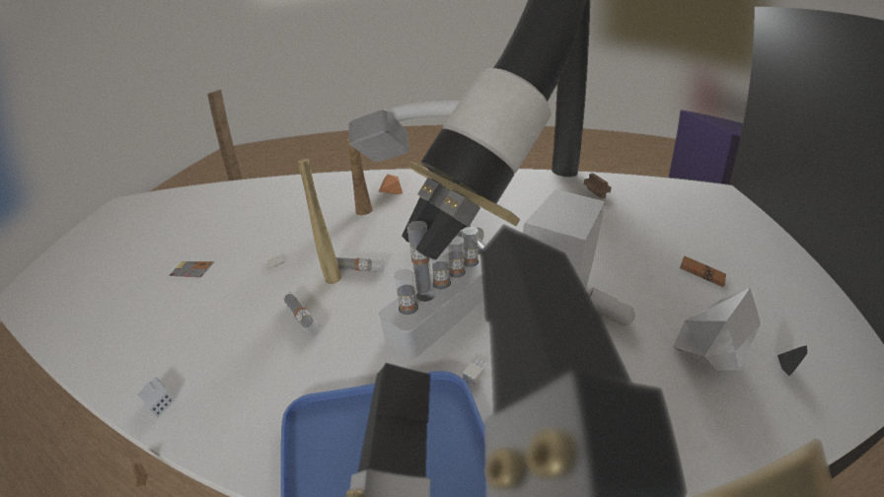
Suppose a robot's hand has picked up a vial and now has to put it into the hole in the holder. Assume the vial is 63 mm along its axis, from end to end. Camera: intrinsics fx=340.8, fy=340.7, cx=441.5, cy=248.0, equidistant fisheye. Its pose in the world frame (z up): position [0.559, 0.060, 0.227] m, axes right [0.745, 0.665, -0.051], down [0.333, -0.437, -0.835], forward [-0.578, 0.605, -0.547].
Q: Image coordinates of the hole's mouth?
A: x=425, y=295

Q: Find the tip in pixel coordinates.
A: x=423, y=289

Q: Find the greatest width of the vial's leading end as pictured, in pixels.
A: 15

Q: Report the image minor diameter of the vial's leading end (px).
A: 10

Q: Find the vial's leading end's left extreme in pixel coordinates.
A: x=416, y=290

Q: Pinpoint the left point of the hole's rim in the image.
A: x=416, y=296

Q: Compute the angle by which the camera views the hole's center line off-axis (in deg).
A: 49

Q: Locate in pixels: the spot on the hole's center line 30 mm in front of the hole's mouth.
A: x=422, y=267

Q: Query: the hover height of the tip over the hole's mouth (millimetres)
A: 3.9

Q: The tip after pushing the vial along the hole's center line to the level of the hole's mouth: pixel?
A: x=424, y=293

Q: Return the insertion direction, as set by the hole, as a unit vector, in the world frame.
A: [0.00, 0.00, -1.00]

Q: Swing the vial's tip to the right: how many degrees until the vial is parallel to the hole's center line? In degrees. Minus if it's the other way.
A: 0

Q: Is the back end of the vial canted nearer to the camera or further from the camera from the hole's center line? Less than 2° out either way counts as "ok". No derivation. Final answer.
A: ok

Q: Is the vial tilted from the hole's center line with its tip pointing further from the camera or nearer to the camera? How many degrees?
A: 0°

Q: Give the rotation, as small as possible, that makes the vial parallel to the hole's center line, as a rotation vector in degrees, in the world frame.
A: [0, 0, 0]

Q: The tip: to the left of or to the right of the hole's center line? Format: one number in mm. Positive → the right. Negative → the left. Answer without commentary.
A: -1.2

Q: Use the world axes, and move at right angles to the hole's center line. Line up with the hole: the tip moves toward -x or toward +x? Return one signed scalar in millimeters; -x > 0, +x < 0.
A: -2.7

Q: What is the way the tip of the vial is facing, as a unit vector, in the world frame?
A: [0.00, 0.00, -1.00]
